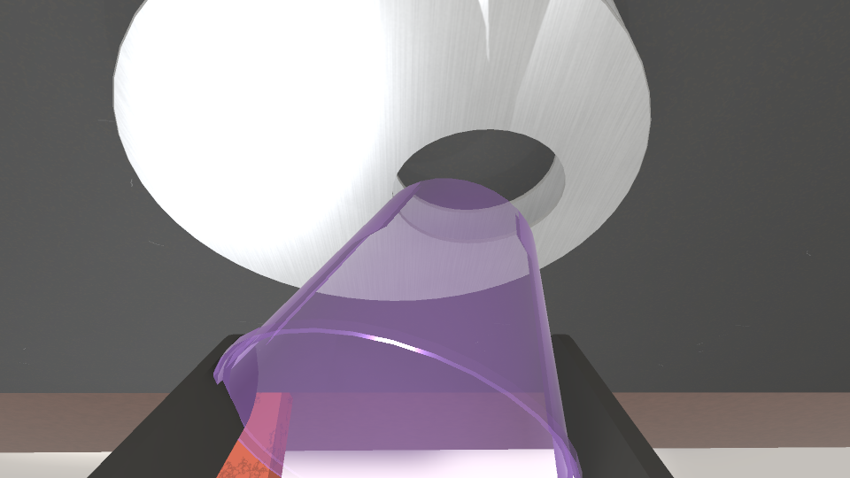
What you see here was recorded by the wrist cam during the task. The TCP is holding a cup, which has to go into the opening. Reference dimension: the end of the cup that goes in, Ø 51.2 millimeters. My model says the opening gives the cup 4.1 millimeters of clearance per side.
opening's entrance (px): (477, 194)
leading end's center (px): (454, 247)
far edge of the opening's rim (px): (480, 242)
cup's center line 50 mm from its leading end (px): (411, 377)
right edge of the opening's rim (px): (564, 186)
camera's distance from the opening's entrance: 16.2 cm
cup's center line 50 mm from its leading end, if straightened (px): (464, 408)
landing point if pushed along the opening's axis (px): (450, 195)

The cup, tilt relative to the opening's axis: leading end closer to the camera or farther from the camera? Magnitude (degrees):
farther, 18°

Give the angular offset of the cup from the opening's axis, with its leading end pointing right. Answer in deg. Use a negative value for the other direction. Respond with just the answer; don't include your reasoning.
13

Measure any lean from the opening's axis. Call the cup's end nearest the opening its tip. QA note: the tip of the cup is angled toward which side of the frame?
Right

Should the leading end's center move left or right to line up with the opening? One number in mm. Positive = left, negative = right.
-9.4

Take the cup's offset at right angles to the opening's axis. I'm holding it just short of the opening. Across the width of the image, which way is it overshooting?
To the left.
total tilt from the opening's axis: 22°
